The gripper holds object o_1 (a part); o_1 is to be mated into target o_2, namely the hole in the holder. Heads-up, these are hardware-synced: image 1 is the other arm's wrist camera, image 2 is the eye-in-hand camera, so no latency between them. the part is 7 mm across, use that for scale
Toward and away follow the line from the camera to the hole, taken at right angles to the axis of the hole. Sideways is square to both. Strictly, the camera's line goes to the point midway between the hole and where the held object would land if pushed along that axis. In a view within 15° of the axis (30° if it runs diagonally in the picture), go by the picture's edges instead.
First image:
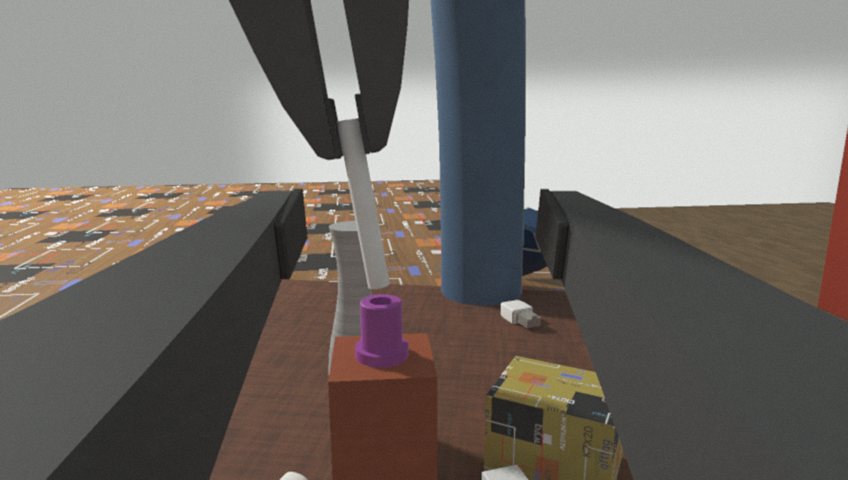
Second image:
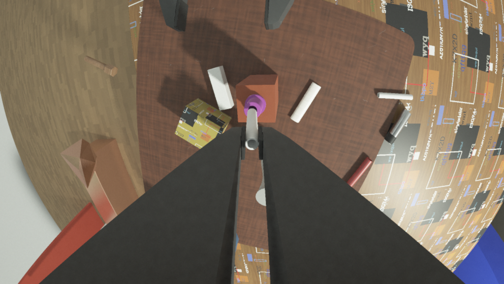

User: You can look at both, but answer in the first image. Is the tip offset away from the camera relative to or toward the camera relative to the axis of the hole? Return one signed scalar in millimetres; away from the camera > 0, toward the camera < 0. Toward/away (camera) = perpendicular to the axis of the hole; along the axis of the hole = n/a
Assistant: 0.4
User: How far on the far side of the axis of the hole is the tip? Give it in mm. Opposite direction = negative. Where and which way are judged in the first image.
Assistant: 0.4
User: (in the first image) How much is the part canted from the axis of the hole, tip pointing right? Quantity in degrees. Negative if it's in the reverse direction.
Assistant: 9
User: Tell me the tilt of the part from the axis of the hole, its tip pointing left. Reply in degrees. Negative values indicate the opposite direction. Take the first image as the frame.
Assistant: -9
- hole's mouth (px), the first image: (381, 301)
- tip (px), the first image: (379, 285)
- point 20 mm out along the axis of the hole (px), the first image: (379, 241)
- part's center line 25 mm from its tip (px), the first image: (365, 210)
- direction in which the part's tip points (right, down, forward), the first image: [0.16, 0.96, 0.23]
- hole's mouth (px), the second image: (252, 110)
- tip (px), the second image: (252, 112)
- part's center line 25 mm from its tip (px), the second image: (252, 124)
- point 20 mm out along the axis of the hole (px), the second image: (247, 118)
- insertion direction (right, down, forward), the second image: [0.15, -0.42, 0.89]
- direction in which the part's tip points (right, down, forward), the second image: [0.00, -0.42, 0.91]
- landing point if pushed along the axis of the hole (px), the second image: (253, 110)
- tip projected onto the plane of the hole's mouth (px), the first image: (379, 300)
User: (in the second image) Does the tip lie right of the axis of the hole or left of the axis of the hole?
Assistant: right
